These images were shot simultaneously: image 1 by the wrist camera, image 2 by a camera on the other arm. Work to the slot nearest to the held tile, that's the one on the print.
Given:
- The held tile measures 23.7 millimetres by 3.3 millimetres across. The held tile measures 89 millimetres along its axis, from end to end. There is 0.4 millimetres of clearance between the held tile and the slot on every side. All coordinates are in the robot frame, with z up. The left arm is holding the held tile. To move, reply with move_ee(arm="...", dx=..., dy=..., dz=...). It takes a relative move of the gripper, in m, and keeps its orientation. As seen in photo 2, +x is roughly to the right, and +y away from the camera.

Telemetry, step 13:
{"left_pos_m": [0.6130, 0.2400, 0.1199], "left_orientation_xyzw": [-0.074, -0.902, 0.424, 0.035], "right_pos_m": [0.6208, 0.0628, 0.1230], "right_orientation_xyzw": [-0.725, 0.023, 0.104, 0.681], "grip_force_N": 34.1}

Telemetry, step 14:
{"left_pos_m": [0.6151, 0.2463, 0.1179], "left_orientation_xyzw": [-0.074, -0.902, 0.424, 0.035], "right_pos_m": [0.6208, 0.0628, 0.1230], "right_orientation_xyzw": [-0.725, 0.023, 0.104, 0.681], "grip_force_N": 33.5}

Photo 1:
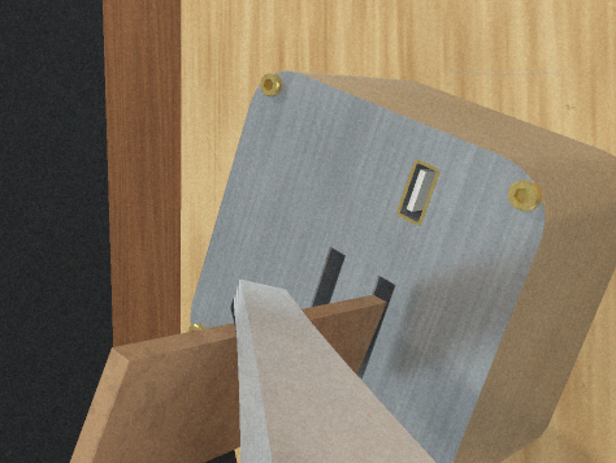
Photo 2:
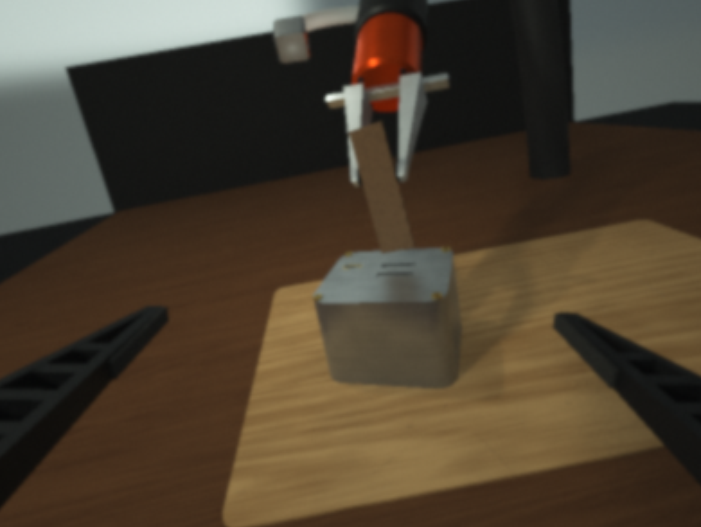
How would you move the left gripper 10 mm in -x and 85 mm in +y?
move_ee(arm="left", dx=-0.0100, dy=0.0850, dz=0.0000)
